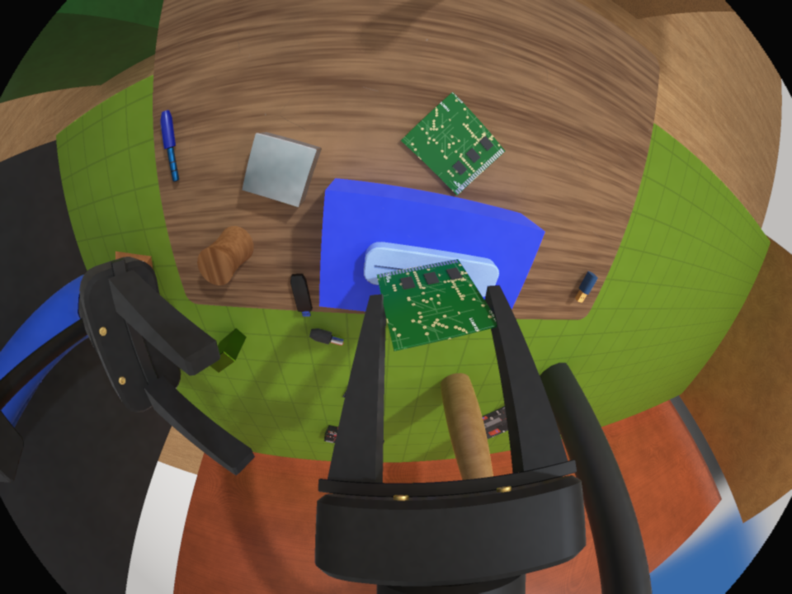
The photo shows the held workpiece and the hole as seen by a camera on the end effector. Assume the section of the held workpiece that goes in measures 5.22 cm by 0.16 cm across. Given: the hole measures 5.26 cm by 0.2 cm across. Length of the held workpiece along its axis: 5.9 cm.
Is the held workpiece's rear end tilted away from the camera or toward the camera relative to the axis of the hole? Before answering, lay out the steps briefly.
If it were straight, the held workpiece would be seen about 29° from end-on
It's seen about 37° from end-on
Its rear end leans 37 - 29 = 8° away from the camera, so its leading end points toward the camera
Answer: Away
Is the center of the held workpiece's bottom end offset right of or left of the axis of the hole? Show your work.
Leading end at (418, 267), hole at (414, 271)
Gap along the axis ≈ 4.8 mm
Pushed straight in, it lands at (417, 263)
Its miss has a component of 4.4 px right
Scale that way ≈ 1.57 px/mm
Offset = 4.4 / 1.57 = 2.8 mm
Answer: Right
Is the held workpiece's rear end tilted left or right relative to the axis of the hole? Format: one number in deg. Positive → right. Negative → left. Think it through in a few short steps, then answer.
Leading end at (418, 267)
50 mm back along its center line: (443, 324)
If it were straight, that would be at (431, 318)
The difference has a component of 10.4 px right
At about 2.1 px/mm, that's 10.4 / 2.1 = 5.0 mm
Its rear end leans asin(5.0 / 50) = 6° that way, so its leading end points left
Answer: 6
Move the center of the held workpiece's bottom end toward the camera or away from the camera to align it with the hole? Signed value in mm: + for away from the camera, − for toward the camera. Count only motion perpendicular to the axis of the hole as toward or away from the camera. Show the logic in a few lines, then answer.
Leading end at (418, 267), hole at (414, 271)
Gap along the axis ≈ 4.8 mm
Pushed straight in, it lands at (417, 263)
Its miss has a component of 7.2 px toward the camera
Scale that way ≈ 1.37 px/mm
Offset = 7.2 / 1.37 = 5.3 mm
Answer: 5.3
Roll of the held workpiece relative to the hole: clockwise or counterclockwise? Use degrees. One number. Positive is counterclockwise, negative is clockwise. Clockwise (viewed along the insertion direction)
17
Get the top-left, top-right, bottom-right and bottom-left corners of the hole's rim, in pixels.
(374, 265), (453, 275), (452, 278), (374, 267)
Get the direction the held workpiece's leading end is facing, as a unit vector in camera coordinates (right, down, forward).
[-0.18, -0.63, 0.75]
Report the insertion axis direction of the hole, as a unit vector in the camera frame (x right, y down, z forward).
[-0.06, -0.57, 0.82]
